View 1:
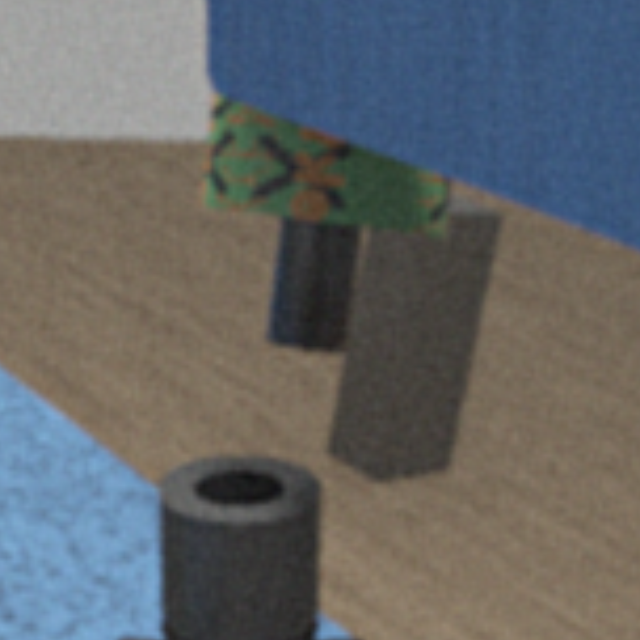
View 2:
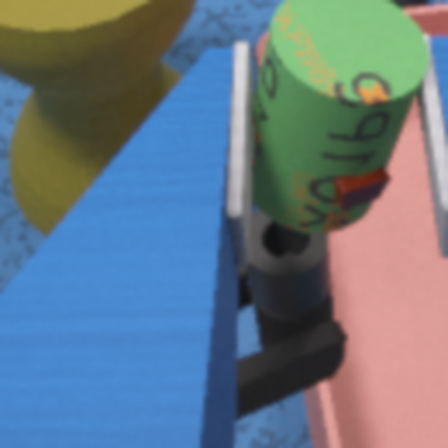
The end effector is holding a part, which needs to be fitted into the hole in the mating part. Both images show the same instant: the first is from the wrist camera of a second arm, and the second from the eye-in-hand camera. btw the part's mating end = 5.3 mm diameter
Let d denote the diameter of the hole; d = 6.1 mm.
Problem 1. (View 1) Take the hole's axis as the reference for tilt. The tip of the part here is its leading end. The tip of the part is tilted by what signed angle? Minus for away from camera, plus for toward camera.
+13°

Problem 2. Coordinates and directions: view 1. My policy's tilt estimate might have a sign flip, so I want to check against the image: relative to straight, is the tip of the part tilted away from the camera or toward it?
The tip is tilted toward the camera.

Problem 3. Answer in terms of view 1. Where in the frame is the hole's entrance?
[239, 486]

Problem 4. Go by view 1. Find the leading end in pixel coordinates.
[306, 347]

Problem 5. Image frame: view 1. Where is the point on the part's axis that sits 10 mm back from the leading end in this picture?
[326, 190]

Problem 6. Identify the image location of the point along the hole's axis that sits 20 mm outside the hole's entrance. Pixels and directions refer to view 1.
[239, 189]

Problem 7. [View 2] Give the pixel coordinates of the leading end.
[294, 215]

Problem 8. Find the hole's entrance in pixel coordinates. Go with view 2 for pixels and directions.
[285, 237]

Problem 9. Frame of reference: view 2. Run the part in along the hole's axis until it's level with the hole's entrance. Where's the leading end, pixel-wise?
[300, 263]

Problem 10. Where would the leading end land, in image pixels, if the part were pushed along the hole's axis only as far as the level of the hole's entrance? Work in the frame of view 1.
[304, 487]
